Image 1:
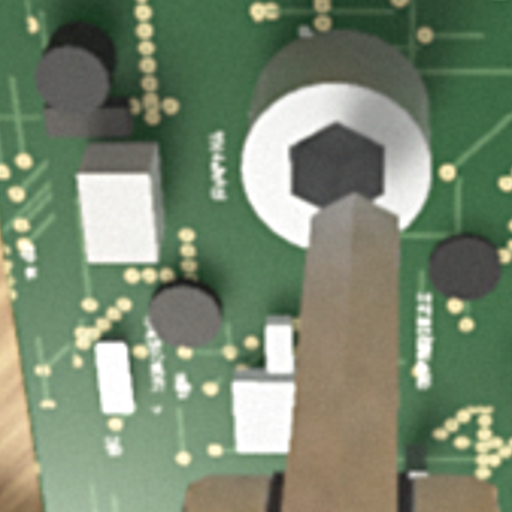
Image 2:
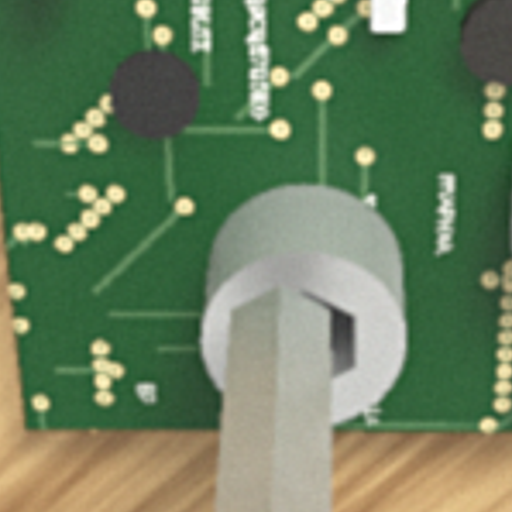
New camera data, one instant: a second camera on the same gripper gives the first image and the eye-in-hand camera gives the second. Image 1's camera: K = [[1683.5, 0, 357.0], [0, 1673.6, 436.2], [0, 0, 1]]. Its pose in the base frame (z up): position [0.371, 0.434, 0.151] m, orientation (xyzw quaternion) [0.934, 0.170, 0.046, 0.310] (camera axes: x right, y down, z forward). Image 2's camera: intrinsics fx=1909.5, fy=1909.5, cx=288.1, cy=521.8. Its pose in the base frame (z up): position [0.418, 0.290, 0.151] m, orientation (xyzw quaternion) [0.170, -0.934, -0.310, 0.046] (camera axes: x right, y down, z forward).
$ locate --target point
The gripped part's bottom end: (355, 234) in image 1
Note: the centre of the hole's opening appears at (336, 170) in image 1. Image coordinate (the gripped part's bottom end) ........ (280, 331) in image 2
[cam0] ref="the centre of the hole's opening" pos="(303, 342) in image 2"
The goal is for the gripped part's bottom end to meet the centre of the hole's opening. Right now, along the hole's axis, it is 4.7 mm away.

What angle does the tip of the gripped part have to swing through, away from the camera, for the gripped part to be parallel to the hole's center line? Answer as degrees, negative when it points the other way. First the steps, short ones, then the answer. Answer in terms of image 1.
Tip at (355, 234)
30 mm back along its center line: (344, 437)
If it were straight, that would be at (346, 433)
The difference has a component of 3.8 px away from the camera
At about 10.74 px/mm, that's 3.8 / 10.74 = 0.4 mm
Its tail end leans asin(0.4 / 30) = 1° that way, so its tip points toward the camera
Final answer: +1
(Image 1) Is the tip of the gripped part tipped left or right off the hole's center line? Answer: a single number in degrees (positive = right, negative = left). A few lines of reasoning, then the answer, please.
Tip at (355, 234)
30 mm back along its center line: (344, 437)
If it were straight, that would be at (346, 433)
The difference has a component of 1.9 px left
At about 13.43 px/mm, that's 1.9 / 13.43 = 0.1 mm
Its tail end leans asin(0.1 / 30) = 0° that way
Final answer: 0
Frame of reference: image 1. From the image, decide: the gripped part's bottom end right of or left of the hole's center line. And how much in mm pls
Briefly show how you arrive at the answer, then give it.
Tip at (355, 234), hole at (336, 170)
Gap along the axis ≈ 4.7 mm
Pushed straight in, it lands at (356, 208)
Its miss has a component of 21.5 px right
Scale that way ≈ 11.08 px/mm
Offset = 21.5 / 11.08 = 1.9 mm
Final answer: Right, 1.9 mm
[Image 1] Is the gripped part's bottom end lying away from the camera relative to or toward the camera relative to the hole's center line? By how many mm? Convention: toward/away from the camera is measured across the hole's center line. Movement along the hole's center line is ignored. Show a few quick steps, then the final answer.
Image 1: tip at (355, 234), hole at (336, 170)
Image 2: tip at (280, 331), hole at (303, 342)
Let g be the gap along the axis, d the offset away from image 1's camera, and s the offset to the right in image 1
s ≈ 1.9 mm
In image 1 it looks 5.5 mm out along the axis: 0.46 g + 0.89 d - 0.01 s = 5.5
In image 2 it looks -0.8 mm out along the axis: 0.52 g - 0.86 d - 0.03 s = -0.8
Solving: g = 4.8 mm, d = 3.7 mm
Final answer: Away, 3.7 mm
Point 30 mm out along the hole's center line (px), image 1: (324, 355)
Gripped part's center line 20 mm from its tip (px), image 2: (275, 474)
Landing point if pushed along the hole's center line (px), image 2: (282, 301)
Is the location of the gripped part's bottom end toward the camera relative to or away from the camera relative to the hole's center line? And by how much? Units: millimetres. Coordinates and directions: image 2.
Toward, 3.8 mm
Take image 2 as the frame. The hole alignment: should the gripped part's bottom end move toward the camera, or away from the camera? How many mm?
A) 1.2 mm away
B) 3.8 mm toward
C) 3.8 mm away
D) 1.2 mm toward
C
